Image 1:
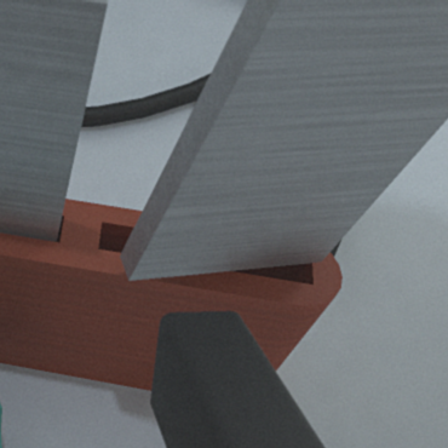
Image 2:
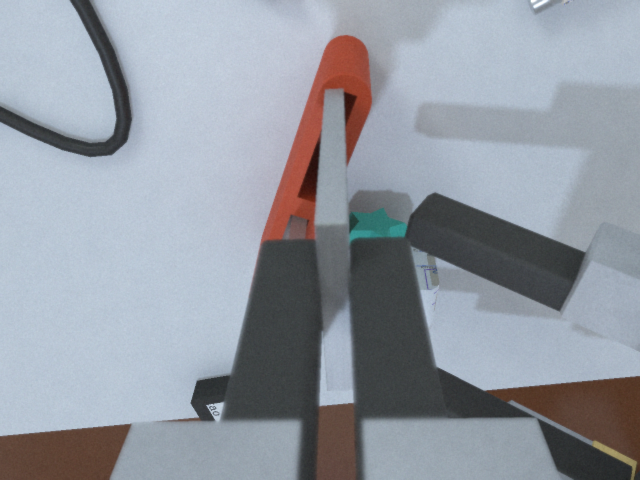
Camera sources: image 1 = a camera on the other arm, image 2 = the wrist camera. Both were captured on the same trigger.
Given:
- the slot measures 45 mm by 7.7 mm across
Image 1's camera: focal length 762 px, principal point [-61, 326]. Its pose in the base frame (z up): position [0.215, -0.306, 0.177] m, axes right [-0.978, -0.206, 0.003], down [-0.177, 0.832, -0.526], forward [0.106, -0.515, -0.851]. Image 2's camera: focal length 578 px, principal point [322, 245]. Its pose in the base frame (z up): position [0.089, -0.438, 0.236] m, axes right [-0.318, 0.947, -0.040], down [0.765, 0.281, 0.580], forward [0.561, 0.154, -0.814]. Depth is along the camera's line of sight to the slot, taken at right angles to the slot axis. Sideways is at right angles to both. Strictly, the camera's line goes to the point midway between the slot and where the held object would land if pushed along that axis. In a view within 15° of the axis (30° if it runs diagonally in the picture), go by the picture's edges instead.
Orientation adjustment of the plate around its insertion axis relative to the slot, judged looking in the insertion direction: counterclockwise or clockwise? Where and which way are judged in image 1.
clockwise
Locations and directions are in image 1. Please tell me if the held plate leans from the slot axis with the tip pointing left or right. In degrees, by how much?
left, 5°
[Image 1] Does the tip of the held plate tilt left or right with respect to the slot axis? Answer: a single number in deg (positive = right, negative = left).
-5
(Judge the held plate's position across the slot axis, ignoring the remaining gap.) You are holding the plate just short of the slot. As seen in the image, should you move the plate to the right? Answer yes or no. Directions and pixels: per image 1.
No
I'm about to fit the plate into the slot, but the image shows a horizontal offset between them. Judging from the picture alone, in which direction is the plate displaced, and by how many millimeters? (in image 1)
Right, 4 mm.
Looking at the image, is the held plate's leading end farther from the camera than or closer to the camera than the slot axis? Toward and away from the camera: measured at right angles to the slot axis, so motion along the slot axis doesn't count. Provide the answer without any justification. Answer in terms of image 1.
closer
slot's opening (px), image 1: [204, 252]
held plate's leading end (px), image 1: [221, 259]
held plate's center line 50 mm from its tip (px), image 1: [356, 65]
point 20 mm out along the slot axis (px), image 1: [236, 189]
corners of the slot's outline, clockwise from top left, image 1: [101, 221], [312, 256], [313, 284], [98, 249]
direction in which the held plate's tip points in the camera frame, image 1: [-0.10, 0.52, 0.85]
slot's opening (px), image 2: [325, 149]
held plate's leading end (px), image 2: [337, 150]
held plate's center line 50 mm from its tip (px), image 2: [336, 214]
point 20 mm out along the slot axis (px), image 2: [323, 176]
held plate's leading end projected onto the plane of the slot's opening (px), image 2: [337, 146]
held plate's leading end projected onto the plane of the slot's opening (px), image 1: [217, 268]
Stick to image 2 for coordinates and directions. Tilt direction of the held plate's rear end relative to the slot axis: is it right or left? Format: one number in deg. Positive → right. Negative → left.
1
